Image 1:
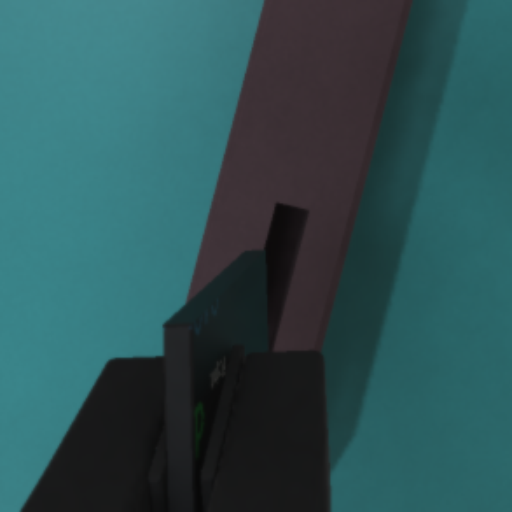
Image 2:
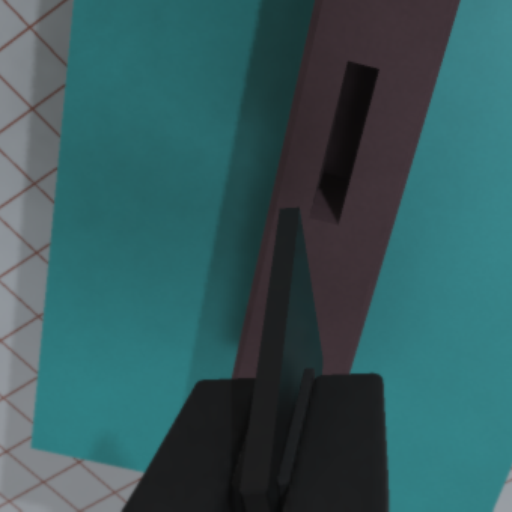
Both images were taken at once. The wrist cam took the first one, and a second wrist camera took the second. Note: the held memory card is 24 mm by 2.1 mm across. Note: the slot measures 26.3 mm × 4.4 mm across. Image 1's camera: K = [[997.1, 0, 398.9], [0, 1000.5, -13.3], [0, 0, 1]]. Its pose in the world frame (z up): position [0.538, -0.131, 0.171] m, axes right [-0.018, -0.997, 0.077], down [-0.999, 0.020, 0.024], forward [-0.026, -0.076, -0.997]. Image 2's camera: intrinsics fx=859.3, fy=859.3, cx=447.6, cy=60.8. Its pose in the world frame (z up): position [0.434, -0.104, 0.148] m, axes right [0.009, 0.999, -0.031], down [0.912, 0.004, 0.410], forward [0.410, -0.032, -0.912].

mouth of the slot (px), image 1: (266, 305)
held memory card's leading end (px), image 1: (259, 371)
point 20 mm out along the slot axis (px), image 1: (256, 369)
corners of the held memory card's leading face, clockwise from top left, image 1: (245, 250), (265, 249), (273, 496), (252, 497)
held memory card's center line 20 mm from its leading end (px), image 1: (217, 442)
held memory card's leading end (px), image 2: (303, 287)
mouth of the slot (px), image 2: (342, 146)
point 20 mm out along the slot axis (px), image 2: (318, 230)
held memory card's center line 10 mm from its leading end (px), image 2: (296, 359)
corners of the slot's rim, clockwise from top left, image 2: (347, 60), (379, 69), (338, 225), (309, 218)
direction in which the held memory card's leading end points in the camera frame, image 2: [-0.07, -0.52, 0.85]
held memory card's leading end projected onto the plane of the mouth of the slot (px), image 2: (338, 163)
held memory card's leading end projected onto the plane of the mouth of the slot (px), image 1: (272, 284)
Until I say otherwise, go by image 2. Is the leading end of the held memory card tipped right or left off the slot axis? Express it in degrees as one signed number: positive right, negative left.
-8
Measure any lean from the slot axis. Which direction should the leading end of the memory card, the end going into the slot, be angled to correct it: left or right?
right
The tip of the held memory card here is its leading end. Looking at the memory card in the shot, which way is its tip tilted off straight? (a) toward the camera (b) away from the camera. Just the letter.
a
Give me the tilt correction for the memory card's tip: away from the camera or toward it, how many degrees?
Away from the camera, 5°
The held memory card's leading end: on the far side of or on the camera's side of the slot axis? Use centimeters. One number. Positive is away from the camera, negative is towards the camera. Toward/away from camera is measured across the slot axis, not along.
0.28
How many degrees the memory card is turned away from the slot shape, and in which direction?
17° counterclockwise
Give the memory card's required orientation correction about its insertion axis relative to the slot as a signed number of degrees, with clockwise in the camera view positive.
17°
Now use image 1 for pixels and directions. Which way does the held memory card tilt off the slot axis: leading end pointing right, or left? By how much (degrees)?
7 degrees right
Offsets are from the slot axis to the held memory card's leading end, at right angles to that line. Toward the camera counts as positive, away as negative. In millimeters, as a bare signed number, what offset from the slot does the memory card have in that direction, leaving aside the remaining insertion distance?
2.8
